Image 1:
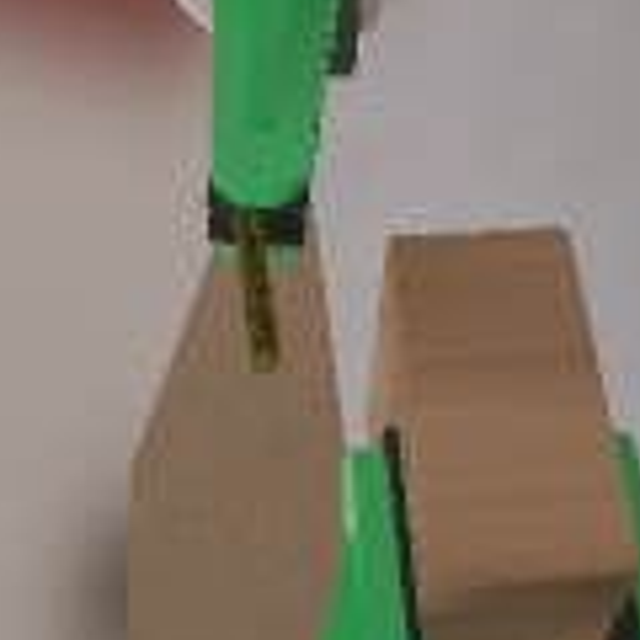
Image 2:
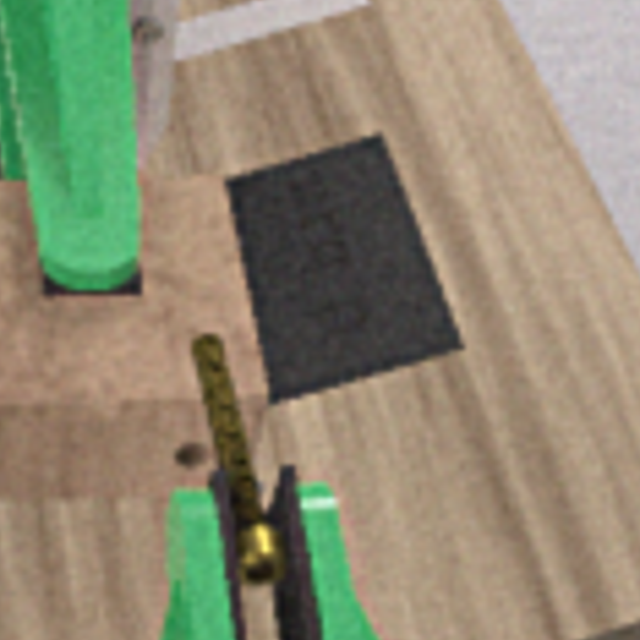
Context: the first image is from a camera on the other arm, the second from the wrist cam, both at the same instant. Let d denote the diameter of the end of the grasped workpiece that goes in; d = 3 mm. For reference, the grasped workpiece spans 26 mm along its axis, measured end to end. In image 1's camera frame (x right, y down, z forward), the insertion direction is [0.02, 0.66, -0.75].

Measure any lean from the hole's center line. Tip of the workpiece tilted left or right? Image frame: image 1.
Right

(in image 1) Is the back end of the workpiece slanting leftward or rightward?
It slants leftward.

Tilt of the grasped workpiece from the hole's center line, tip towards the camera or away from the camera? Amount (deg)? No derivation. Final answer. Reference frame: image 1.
towards, 2°

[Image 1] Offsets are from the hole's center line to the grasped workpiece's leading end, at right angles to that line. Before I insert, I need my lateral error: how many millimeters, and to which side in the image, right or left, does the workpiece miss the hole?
16.9 mm, left

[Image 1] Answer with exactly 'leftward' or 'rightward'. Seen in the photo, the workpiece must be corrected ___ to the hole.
rightward

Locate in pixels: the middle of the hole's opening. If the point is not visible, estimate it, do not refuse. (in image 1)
(445, 362)

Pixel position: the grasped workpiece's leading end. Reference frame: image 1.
(267, 365)

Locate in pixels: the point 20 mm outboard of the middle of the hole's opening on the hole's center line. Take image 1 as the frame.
(421, 201)

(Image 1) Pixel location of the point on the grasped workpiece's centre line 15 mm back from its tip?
(250, 245)

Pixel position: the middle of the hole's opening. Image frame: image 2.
(193, 455)

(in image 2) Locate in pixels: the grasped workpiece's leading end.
(206, 343)

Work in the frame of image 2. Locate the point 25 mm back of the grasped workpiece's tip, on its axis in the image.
(258, 561)

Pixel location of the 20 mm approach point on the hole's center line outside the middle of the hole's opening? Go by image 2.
(217, 627)

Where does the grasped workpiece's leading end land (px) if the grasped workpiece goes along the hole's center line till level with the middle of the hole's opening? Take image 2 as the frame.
(205, 341)

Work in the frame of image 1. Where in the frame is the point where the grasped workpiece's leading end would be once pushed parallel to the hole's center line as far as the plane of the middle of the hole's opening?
(267, 367)

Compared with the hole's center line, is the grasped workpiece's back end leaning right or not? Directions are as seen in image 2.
yes
